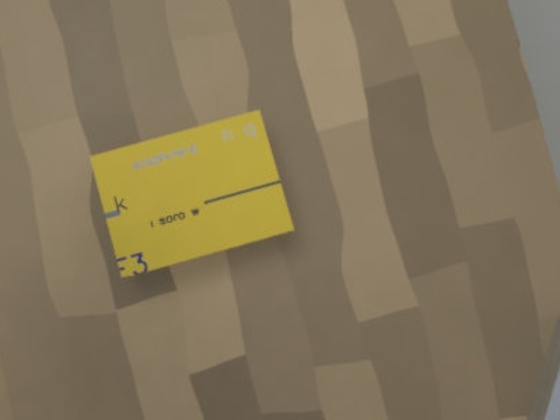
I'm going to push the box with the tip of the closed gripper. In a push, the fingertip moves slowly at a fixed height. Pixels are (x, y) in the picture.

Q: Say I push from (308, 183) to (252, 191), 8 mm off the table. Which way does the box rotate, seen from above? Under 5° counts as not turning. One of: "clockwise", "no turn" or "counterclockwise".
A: no turn
